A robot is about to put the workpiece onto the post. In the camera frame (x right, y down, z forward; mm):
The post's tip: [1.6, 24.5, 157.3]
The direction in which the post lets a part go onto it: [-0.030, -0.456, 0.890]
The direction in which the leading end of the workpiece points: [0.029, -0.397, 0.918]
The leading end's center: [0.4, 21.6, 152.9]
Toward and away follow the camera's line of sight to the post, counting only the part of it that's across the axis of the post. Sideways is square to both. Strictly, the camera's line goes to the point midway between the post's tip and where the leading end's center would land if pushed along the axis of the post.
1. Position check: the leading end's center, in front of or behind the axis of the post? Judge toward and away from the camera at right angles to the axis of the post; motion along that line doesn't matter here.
In front

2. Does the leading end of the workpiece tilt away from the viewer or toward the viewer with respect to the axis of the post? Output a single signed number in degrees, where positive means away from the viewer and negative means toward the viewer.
4

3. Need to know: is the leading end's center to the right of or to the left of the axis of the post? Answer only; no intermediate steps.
Left

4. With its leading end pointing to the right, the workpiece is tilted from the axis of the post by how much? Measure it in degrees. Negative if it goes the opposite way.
3
